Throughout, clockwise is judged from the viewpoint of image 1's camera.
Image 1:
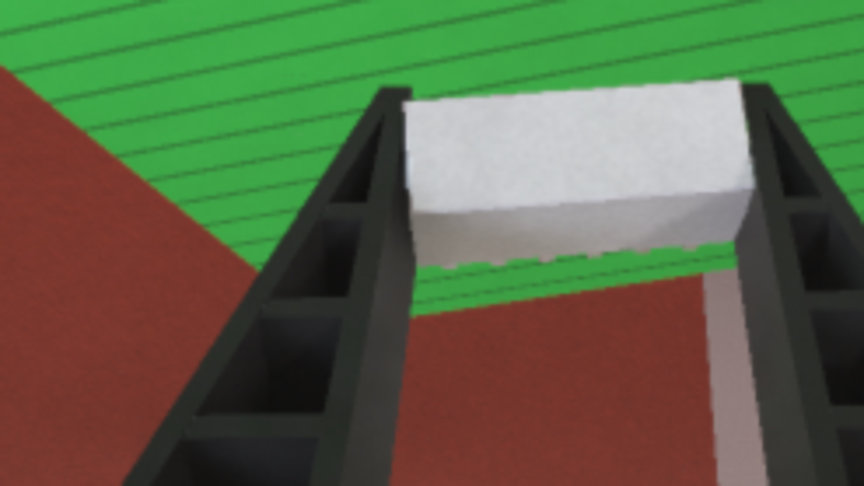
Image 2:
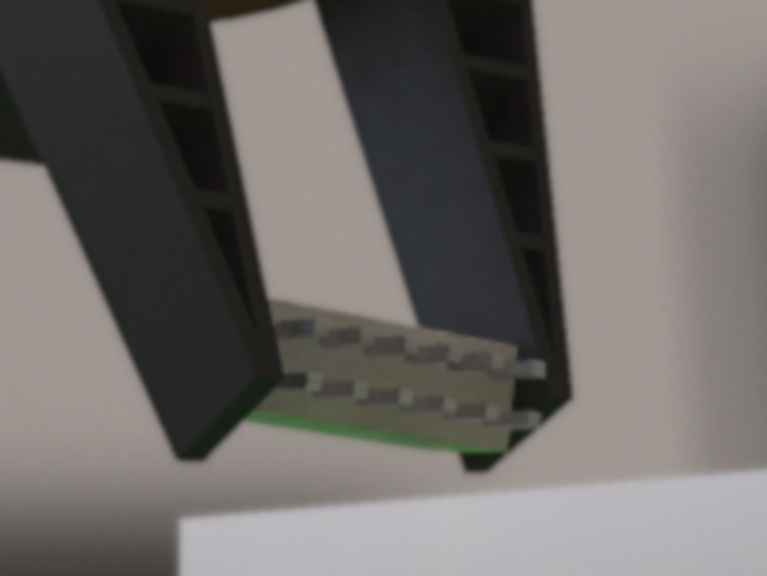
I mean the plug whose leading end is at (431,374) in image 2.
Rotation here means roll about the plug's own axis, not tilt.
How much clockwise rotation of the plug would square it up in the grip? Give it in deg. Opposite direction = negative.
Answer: 5.2
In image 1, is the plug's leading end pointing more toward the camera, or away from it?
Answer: Away
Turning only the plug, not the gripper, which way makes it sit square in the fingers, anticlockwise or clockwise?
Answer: Clockwise
